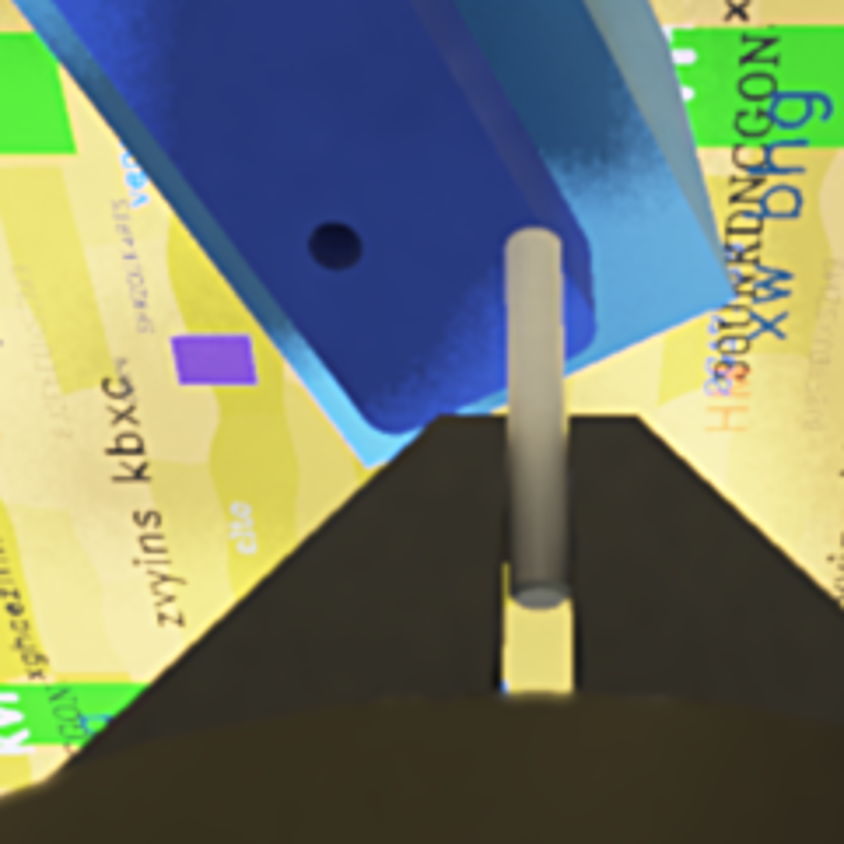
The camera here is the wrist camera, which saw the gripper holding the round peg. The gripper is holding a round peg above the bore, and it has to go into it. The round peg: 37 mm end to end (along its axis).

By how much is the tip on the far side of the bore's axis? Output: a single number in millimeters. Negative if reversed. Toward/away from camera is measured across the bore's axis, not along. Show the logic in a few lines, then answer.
Tip at (533,242), bore at (335,246)
Gap along the axis ≈ 9.5 mm
Pushed straight in, it lands at (533,200)
Its miss has a component of 79.4 px to the near side
Scale that way ≈ 9.12 px/mm
Offset = 79.4 / 9.12 = 8.7 mm
Final answer: -8.7
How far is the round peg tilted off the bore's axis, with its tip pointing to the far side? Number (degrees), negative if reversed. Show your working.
If it were straight, the round peg would be seen about 26° from end-on
It's seen about 48° from end-on
Its rear end leans 48 - 26 = 22° to the far side, so its tip points to the near side
Final answer: -22
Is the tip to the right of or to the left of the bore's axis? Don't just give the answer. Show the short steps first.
Tip at (533,242), bore at (335,246)
Gap along the axis ≈ 9.5 mm
Pushed straight in, it lands at (533,200)
Its miss has a component of 189.0 px right
Scale that way ≈ 10.04 px/mm
Offset = 189.0 / 10.04 = 18.8 mm
Final answer: Right
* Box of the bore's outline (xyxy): [308, 222, 362, 270]
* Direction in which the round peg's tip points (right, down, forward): [-0.02, -0.84, 0.55]
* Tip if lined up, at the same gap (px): (322,291)
